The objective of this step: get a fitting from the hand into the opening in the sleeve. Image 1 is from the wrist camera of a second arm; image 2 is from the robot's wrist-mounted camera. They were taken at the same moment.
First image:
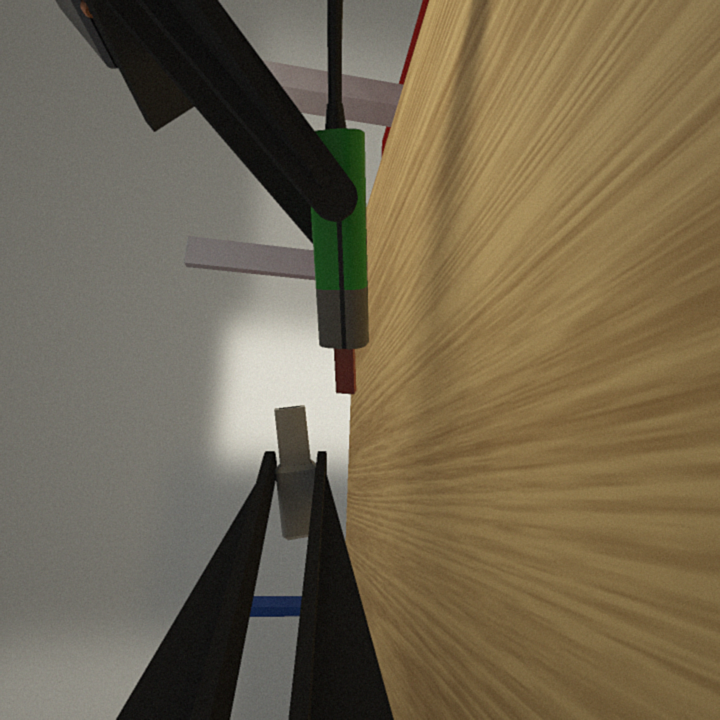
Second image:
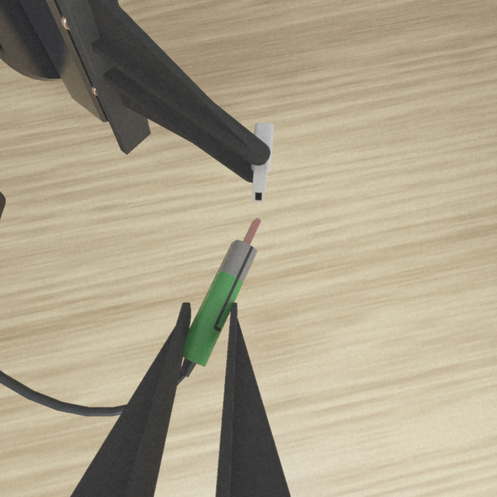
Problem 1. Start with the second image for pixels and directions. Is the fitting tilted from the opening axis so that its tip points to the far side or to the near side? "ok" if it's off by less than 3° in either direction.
ok

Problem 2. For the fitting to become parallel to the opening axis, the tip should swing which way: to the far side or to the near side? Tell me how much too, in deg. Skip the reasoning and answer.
1° to the far side

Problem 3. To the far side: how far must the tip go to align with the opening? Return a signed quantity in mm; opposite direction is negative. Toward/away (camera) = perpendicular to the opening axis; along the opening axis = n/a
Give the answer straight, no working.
-16

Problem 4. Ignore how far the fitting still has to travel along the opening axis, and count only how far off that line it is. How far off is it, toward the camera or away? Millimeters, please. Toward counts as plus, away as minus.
-16 mm

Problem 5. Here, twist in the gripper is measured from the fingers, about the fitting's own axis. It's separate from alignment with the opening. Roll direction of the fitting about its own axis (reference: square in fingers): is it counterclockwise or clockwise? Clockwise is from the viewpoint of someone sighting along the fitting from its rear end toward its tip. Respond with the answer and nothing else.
Clockwise

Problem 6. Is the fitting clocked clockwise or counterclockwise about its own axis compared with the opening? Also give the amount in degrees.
24° clockwise

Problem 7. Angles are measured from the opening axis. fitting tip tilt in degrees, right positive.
18

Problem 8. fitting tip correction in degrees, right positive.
-18

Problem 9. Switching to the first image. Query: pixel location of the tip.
[346, 392]

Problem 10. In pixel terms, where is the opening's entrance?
[289, 407]

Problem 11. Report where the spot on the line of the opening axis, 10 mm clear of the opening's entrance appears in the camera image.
[285, 372]

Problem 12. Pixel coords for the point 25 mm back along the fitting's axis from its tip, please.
[342, 306]

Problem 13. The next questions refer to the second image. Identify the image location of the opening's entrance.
[258, 196]

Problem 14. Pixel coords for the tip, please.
[256, 220]

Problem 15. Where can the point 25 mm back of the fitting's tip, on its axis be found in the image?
[234, 267]

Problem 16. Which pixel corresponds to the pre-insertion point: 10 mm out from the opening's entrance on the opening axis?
[256, 217]

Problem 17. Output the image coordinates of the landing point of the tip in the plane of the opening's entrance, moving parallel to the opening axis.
[257, 216]

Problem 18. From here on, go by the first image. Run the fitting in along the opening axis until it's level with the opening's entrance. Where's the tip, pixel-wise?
[347, 400]
